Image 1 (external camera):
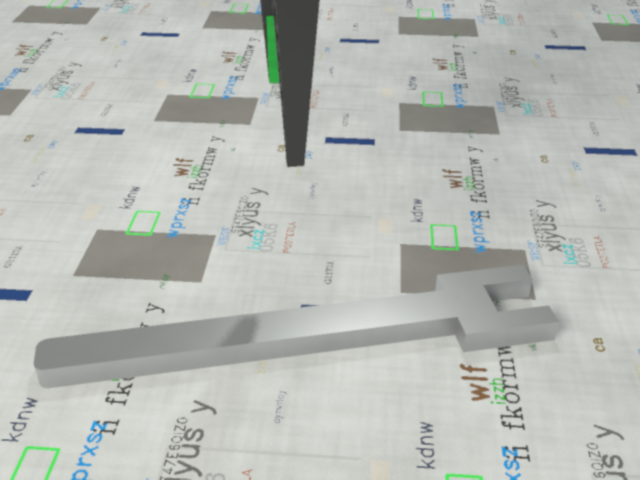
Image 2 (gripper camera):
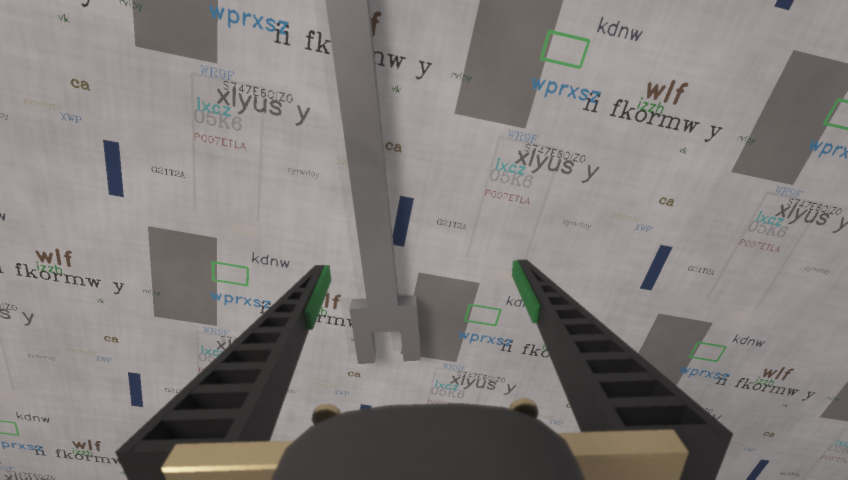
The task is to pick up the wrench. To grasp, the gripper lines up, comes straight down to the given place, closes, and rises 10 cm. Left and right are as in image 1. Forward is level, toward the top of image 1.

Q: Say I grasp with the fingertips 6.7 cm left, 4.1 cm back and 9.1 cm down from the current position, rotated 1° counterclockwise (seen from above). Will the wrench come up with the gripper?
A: No
